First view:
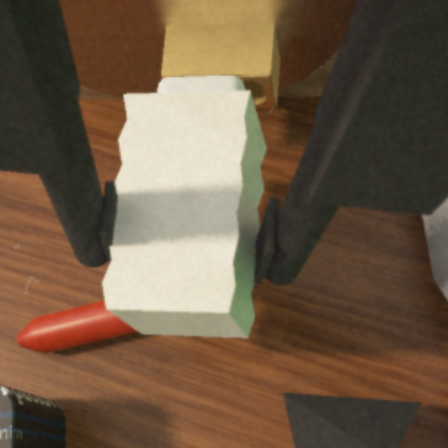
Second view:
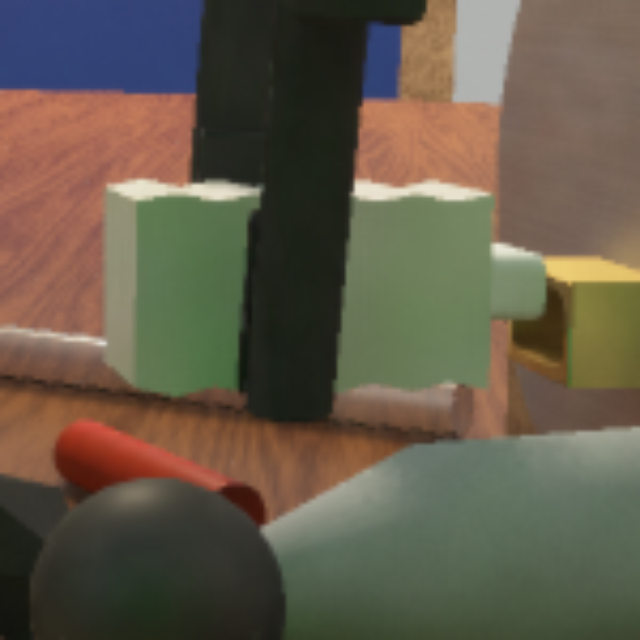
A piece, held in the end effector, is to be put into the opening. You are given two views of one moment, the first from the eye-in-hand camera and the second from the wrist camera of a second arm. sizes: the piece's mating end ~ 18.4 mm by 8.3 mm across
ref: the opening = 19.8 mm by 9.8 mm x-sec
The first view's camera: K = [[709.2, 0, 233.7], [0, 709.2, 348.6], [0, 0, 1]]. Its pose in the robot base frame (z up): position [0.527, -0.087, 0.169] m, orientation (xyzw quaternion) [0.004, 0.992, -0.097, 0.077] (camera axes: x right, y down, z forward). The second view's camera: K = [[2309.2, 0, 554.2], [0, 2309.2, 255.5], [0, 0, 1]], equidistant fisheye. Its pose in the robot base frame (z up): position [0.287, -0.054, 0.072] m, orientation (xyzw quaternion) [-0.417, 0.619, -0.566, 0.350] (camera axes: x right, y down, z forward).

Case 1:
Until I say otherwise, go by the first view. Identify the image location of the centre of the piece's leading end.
(202, 86)
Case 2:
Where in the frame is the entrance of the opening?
(220, 93)
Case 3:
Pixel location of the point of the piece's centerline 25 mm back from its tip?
(192, 197)
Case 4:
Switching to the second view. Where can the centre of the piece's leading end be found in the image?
(522, 281)
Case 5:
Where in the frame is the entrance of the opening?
(537, 321)
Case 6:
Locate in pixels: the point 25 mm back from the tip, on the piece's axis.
(332, 282)
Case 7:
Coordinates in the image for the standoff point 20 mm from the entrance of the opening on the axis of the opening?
(385, 323)
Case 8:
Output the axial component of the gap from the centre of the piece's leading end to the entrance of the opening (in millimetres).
1.2
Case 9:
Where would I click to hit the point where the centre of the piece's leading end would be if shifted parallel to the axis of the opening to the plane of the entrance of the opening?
(531, 281)
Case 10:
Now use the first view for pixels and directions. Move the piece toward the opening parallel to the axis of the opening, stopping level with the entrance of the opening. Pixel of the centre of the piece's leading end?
(203, 81)
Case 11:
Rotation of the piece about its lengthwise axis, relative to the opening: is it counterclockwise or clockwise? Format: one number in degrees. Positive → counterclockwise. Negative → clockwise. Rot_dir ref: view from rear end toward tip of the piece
1
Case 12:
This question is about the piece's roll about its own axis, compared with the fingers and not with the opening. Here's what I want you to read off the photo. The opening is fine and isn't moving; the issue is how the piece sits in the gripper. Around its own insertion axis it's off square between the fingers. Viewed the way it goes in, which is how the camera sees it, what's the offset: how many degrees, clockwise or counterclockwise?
15 degrees counterclockwise
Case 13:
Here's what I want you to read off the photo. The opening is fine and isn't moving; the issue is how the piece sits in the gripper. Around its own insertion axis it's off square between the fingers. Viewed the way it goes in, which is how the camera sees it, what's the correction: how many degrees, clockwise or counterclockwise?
15 degrees clockwise
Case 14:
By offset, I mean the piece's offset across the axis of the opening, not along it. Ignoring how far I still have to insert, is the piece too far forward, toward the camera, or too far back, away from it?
It's too far forward.
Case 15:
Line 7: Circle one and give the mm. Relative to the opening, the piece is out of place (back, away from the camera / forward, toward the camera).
Forward, toward the camera, 4.0 mm
